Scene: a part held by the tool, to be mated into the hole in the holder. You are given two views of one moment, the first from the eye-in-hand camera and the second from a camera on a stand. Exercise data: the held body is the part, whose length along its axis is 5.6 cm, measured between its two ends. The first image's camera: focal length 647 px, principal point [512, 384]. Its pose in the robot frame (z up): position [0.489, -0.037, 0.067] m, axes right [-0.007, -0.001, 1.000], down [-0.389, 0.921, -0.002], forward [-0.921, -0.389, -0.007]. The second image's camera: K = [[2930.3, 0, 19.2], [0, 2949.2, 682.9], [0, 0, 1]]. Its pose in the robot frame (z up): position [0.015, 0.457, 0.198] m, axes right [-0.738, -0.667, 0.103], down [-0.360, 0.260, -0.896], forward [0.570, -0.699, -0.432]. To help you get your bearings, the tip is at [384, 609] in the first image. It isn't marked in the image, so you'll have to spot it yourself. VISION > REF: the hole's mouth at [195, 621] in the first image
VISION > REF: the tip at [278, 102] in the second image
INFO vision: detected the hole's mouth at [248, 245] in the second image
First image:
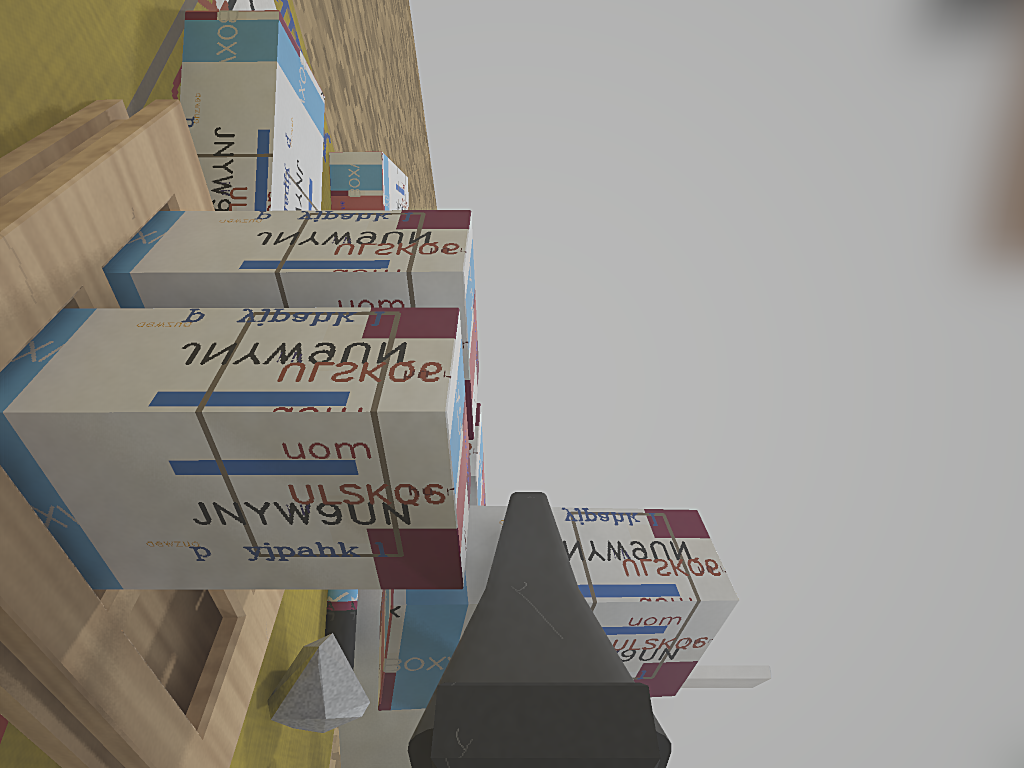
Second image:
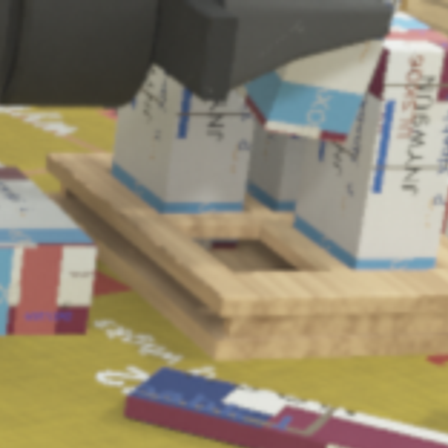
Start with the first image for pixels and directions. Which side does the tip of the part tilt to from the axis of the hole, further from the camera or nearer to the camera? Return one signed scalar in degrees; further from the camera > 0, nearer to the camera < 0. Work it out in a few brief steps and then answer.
If it were straight, the part would be seen about 79° from end-on
It's seen about 93° from end-on
Its tail end leans 93 - 79 = 14° further from the camera, so its tip points nearer to the camera
Answer: -14

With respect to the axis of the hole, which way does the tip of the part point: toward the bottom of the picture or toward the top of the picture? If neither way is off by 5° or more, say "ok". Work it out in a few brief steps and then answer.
Tip at [384, 609]
50 mm back along its center line: [656, 604]
If it were straight, that would be at [679, 609]
The difference has a component of 5.2 px toward the top of the picture
At about 5.95 px/mm, that's 5.2 / 5.95 = 0.9 mm
Its tail end leans asin(0.9 / 50) = 1° that way, so its tip points toward the bottom of the picture
Answer: ok

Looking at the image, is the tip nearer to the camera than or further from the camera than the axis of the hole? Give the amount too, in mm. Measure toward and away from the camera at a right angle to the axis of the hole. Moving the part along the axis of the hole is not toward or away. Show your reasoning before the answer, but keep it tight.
The first image: tip at [384, 609], hole at [195, 621]
The second image: tip at [278, 102], hole at [248, 245]
Let g be the gap along the axis, d the offset away from the first image's camera, and s the offset downward in the first image
s ≈ -2.0 mm
In the first image it looks 28.9 mm out along the axis: 0.91 g + 0.42 d = 28.9
In the second image it looks 2.1 mm across the axis (right is positive): 0.84 d - 0.54 s = 2.1
Solving: g = 31.2 mm, d = 1.2 mm
Answer: further, 1.2 mm
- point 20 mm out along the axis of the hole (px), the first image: [314, 621]
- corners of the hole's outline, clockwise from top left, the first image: [187, 507], [243, 617], [203, 731], [128, 627]
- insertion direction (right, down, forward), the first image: [-1.00, 0.00, 0.01]
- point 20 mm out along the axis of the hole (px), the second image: [261, 154]
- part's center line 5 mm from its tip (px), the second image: [286, 80]
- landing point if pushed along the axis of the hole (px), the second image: [258, 245]
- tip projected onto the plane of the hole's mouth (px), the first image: [200, 609]
